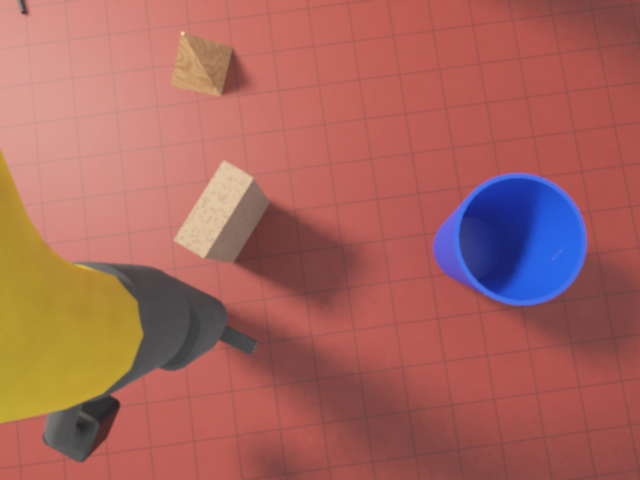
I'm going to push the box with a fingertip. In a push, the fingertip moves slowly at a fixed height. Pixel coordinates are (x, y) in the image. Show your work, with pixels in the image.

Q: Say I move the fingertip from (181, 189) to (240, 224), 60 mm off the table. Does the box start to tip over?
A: Center of mass: (229, 218)
The push is 60 mm up, and the edge of the base is 12 mm past the center of mass.
Tipping takes table friction over about 0.2, and most tables have more.
Answer: Yes
